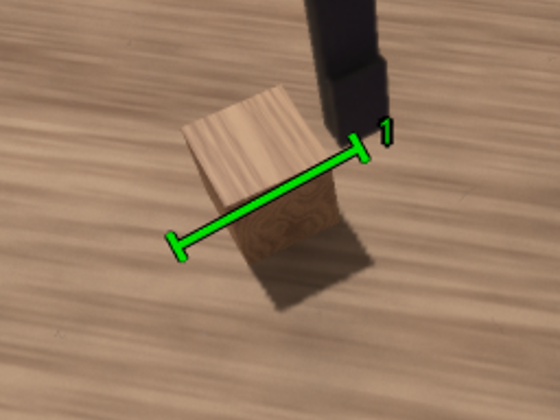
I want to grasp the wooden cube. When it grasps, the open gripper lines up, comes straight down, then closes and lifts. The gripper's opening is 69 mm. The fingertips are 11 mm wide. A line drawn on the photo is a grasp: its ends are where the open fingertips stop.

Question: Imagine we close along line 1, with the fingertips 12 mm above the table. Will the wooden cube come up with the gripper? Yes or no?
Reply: Yes
